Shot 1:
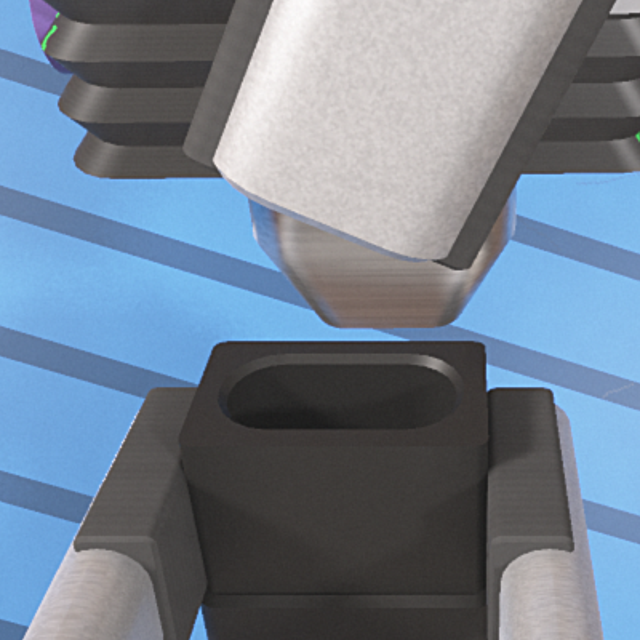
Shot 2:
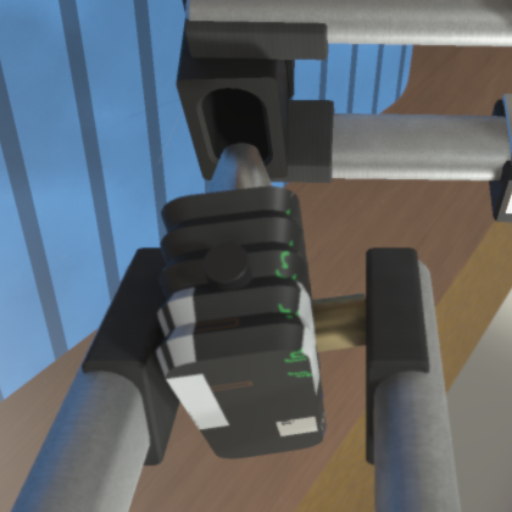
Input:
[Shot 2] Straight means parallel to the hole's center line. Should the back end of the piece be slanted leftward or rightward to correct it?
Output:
It should be slanted leftward.

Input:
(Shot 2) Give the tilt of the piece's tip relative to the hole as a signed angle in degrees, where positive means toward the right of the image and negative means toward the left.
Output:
-5°

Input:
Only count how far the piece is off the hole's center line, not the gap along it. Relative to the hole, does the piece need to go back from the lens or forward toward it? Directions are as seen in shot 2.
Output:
Back from the lens, 7.5 mm.

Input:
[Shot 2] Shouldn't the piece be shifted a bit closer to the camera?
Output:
No

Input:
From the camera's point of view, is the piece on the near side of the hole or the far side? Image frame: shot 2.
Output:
The near side.

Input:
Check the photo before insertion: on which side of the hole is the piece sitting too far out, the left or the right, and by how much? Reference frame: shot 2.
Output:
The right, 2.0 mm
